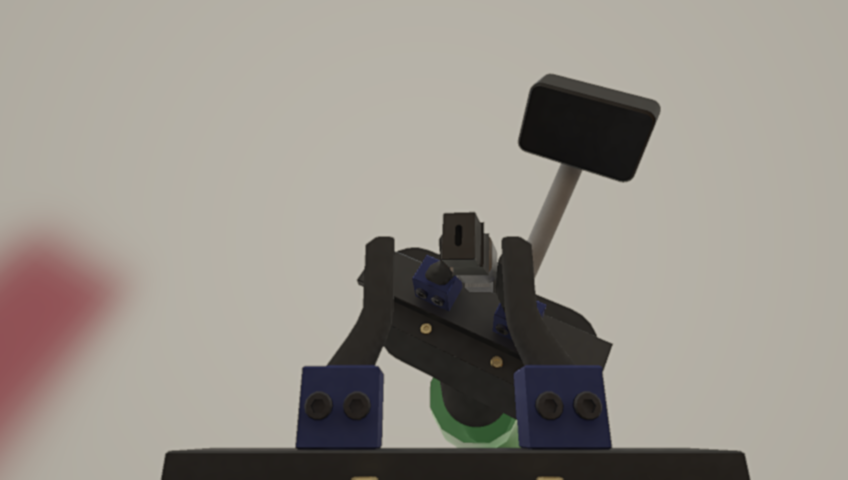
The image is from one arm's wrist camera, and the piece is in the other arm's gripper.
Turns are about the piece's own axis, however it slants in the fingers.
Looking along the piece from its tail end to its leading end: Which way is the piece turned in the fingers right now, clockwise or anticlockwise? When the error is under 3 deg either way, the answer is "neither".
Clockwise
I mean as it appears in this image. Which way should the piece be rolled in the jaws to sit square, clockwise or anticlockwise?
Clockwise
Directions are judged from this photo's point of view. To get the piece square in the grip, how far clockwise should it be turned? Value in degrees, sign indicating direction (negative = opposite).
23
